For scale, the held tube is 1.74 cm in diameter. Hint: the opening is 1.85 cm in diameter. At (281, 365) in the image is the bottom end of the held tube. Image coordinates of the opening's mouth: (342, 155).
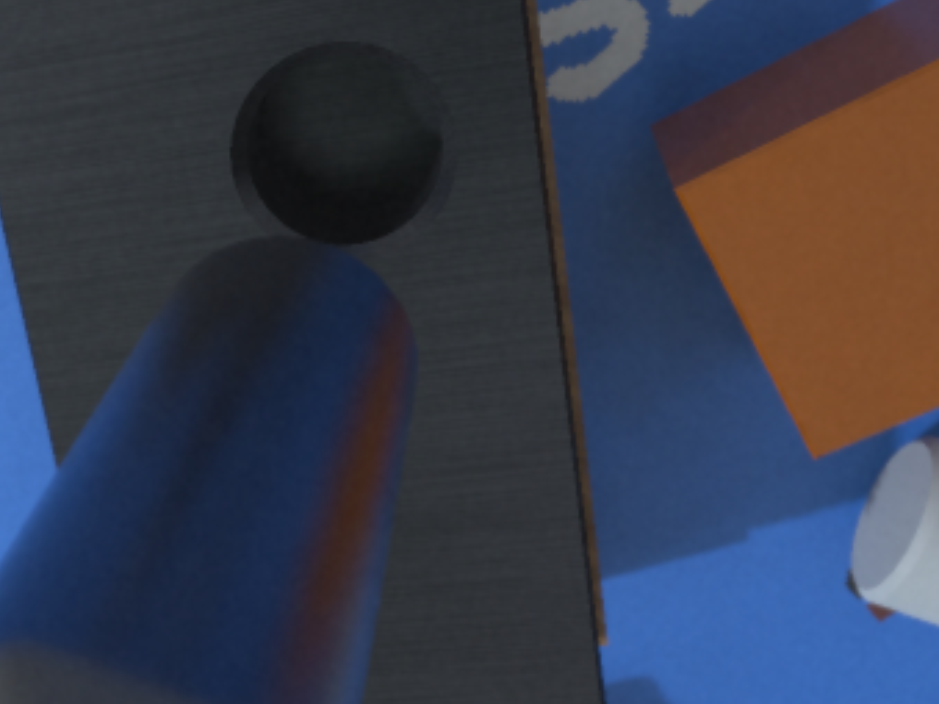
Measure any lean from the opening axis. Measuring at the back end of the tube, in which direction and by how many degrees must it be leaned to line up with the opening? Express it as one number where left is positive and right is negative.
-1.5°

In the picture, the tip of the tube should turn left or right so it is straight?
left

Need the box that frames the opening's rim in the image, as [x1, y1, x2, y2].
[245, 57, 442, 249]

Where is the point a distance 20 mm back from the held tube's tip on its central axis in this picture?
(233, 490)

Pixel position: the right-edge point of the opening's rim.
(442, 160)

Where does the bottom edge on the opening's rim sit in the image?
(336, 249)

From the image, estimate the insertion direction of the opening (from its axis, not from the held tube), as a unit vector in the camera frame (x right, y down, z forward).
[0.23, -0.38, 0.90]

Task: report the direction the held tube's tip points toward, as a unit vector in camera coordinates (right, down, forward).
[0.25, -0.38, 0.89]

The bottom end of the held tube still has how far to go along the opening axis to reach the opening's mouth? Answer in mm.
Can't tell exactly from nearly end-on: roughly 44 to 62 mm. A side view would settle it.

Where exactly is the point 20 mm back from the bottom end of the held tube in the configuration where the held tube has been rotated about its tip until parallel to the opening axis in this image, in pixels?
(243, 492)

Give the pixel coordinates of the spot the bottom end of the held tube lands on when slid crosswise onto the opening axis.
(277, 363)

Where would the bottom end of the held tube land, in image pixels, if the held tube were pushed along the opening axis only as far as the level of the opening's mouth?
(345, 157)

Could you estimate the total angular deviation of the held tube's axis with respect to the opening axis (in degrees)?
1.5
